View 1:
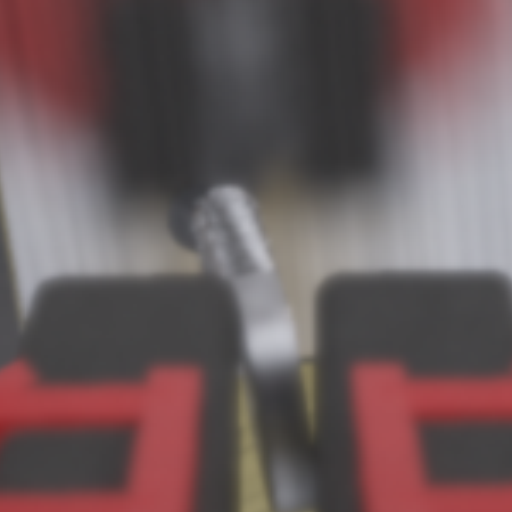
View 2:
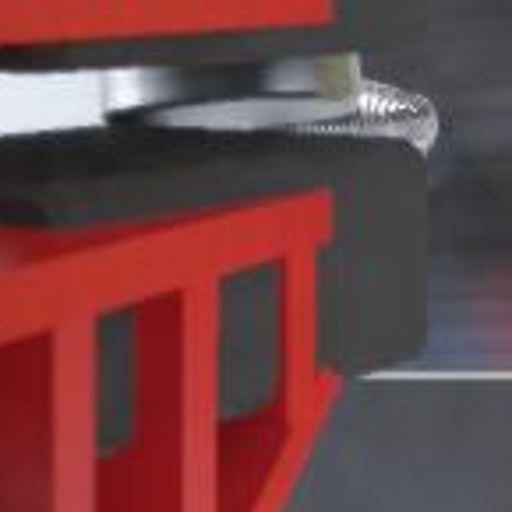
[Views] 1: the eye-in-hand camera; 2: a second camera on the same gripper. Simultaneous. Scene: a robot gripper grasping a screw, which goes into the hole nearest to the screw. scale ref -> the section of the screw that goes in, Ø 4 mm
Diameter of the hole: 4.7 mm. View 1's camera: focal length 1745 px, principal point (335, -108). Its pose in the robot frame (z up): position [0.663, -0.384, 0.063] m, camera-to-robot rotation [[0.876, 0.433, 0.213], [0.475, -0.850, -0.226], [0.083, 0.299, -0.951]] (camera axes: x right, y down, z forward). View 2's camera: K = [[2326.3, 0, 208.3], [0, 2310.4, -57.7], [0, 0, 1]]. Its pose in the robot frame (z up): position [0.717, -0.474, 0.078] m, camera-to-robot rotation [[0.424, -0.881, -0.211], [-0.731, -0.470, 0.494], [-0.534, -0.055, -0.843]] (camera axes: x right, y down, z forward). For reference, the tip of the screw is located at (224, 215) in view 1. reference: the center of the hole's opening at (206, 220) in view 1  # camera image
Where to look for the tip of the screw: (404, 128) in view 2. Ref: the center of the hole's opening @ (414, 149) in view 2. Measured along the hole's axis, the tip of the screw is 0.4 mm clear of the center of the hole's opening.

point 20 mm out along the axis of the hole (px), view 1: (212, 417)
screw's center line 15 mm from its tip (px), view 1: (263, 359)
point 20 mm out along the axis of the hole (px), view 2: (208, 158)
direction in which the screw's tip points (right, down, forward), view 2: [0.51, 0.16, 0.84]
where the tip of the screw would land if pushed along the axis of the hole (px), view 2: (407, 128)
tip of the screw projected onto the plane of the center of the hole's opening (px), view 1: (224, 212)
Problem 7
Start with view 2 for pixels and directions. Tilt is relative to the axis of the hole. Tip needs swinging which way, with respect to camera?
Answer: Toward the camera.
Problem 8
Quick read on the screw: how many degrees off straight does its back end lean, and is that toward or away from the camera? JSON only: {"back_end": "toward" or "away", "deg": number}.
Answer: {"back_end": "toward", "deg": 2}
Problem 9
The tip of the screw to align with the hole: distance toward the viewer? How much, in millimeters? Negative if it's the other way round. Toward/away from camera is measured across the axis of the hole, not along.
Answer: 0.4
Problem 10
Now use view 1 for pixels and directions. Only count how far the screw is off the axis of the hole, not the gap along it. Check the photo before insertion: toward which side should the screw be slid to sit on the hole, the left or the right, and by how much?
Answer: The left, 1.1 mm
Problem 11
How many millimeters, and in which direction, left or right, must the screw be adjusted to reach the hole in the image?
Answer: 1.1 mm, left
